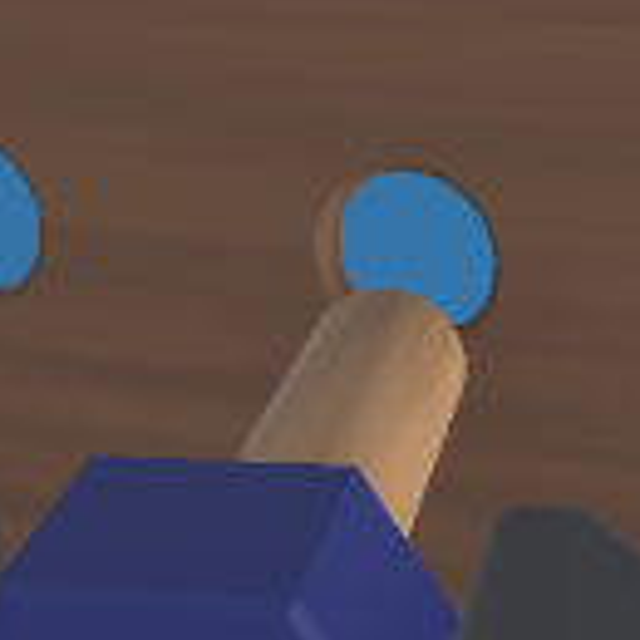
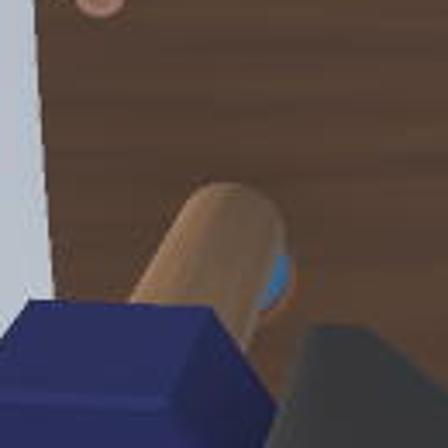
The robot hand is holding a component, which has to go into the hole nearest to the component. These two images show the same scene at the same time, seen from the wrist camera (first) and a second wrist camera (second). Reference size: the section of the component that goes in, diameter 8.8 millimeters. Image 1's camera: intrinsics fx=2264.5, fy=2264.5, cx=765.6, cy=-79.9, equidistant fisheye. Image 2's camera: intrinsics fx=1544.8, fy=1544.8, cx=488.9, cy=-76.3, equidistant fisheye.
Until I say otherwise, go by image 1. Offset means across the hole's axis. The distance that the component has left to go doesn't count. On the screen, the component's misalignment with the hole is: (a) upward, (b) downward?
(b) downward
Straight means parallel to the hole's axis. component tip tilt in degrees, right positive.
-11
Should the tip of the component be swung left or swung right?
It should be swung right.
